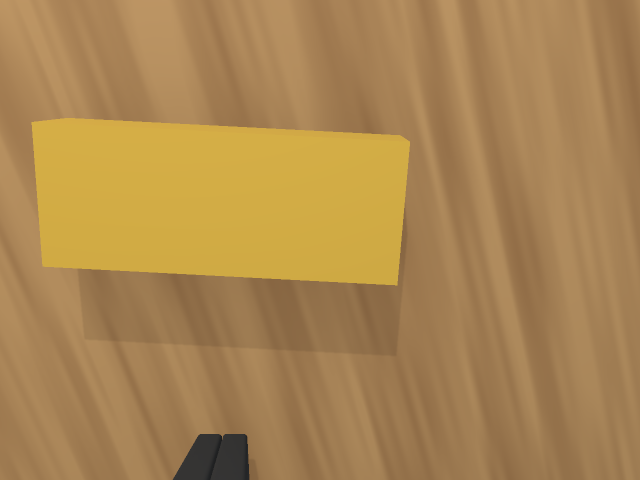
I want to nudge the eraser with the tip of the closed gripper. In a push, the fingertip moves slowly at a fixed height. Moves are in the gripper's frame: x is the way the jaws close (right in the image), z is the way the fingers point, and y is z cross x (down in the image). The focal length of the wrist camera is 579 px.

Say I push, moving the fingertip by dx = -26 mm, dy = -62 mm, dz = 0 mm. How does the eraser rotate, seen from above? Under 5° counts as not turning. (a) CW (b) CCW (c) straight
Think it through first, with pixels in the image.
The push goes from [224, 468] to [47, 145].
In the image, it goes mostly up.
The center of mass is at [227, 198].
The push's line passes left of the center of mass.
Pushing up, left of the center of mass, turns it clockwise.
Answer: a
